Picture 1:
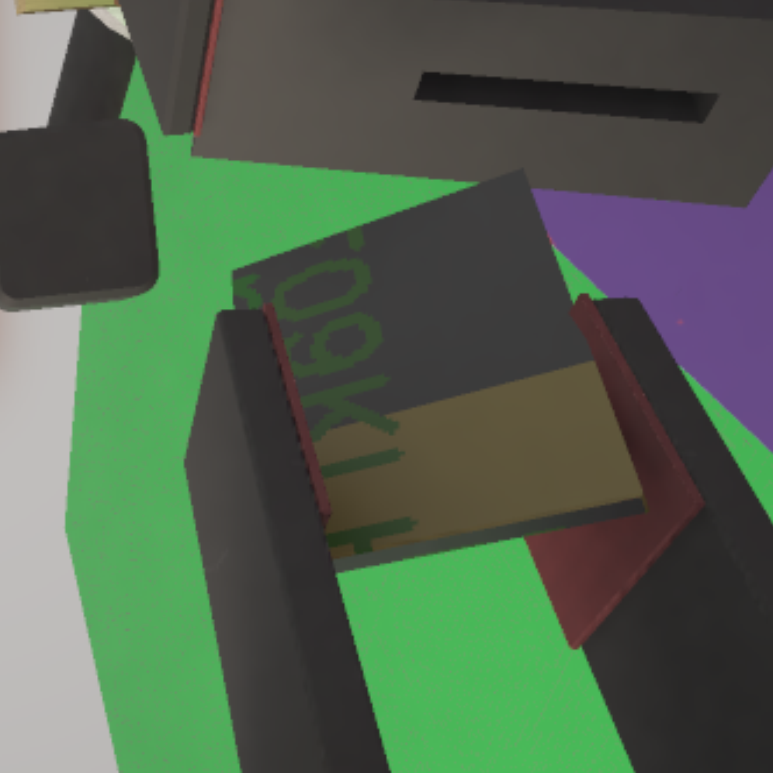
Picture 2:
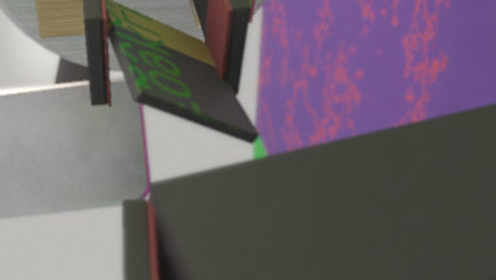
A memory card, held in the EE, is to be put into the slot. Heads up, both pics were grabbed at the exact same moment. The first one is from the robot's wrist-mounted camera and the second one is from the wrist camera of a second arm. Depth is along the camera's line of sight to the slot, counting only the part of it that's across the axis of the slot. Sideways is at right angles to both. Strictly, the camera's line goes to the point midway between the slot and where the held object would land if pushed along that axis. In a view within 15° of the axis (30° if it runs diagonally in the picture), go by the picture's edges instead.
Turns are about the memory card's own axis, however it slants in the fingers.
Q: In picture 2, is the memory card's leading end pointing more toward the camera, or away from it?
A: toward
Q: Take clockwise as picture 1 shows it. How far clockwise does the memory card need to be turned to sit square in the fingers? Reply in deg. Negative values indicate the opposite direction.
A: 32
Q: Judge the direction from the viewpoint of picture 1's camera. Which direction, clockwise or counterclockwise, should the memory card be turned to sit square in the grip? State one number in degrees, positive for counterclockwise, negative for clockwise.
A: -32
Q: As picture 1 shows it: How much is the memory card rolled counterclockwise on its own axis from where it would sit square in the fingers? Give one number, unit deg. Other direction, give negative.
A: 32
